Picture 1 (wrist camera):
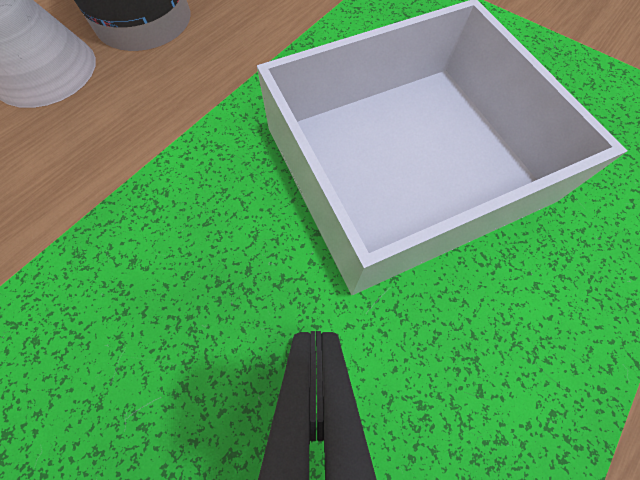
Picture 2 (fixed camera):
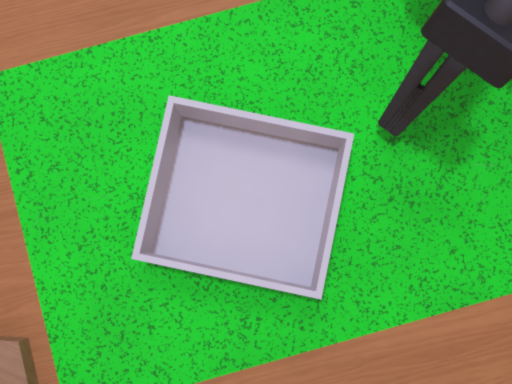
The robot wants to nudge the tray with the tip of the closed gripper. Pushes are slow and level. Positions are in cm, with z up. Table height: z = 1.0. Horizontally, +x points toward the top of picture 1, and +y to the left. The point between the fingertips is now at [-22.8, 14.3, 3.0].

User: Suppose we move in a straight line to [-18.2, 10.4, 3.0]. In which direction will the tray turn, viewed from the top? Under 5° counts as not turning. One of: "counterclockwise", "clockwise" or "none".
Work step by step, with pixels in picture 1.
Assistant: The push goes from [315, 339] to [409, 226].
In picture 1, it goes mostly up.
The center of mass is at [413, 146]. Projected to the push's height, it's at [417, 138].
The push's line passes right of the center of mass.
Pushing up, right of the center of mass, turns it counterclockwise.
Answer: counterclockwise

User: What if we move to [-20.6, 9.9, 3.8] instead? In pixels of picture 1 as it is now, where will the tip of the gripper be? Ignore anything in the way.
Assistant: [433, 276]
